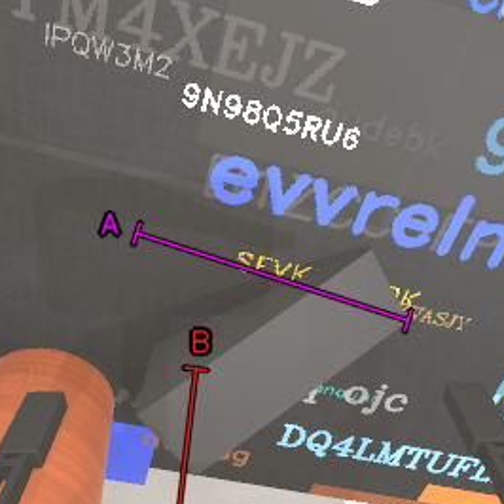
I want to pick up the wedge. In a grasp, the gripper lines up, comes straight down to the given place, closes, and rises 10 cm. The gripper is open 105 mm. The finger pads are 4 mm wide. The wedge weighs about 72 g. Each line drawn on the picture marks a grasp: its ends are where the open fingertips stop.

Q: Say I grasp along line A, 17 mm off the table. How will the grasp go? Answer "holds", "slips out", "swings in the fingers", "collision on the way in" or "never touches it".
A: never touches it
